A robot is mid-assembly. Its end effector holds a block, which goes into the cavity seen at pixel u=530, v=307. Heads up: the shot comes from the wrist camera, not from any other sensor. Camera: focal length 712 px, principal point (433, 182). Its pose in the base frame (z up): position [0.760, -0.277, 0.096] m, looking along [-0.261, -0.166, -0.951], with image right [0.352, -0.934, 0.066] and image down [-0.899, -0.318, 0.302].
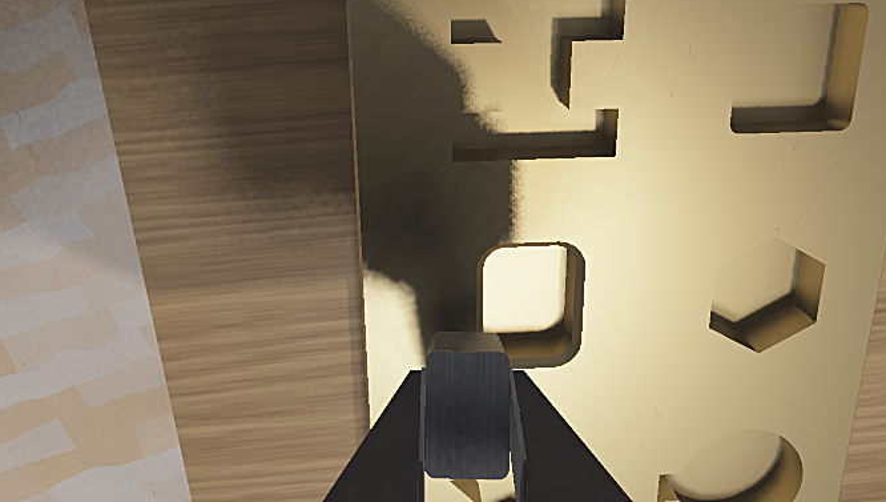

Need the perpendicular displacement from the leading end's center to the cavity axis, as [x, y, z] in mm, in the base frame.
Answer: [18.5, -11.6, 0.0]

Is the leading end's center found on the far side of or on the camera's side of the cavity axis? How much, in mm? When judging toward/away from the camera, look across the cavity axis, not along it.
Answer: far side, 7.8 mm

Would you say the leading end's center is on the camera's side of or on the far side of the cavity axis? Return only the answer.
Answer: far side

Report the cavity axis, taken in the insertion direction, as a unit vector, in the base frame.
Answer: [0.00, 0.00, -1.00]

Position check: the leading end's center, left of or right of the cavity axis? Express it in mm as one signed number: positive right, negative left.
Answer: -20.3

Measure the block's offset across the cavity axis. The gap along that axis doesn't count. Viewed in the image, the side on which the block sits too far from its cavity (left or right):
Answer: Left

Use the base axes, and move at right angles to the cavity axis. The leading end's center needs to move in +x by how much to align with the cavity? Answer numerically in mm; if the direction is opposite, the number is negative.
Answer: 18.5

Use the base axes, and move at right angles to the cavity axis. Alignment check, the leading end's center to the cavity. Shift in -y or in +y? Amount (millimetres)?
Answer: -y, 11.6 mm

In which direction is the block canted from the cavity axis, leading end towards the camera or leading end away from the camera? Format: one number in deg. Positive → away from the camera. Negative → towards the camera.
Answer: 23

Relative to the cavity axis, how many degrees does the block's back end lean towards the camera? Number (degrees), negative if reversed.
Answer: 23

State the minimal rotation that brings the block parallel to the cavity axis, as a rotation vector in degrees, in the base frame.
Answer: [13, -19, 0]

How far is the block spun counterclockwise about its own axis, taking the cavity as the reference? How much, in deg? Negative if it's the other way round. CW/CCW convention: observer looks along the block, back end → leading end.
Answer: -2

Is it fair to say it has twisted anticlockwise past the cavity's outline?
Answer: No
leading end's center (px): (465, 384)
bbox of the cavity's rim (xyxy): [484, 248, 578, 364]
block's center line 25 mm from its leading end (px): (466, 409)
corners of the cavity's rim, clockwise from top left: (485, 251), (578, 248), (573, 359), (484, 364)
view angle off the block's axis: 11 degrees
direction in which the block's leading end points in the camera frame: [0.03, 0.08, 1.00]
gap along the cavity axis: 12.2 mm
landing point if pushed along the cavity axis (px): (460, 356)
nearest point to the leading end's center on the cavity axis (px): (540, 332)
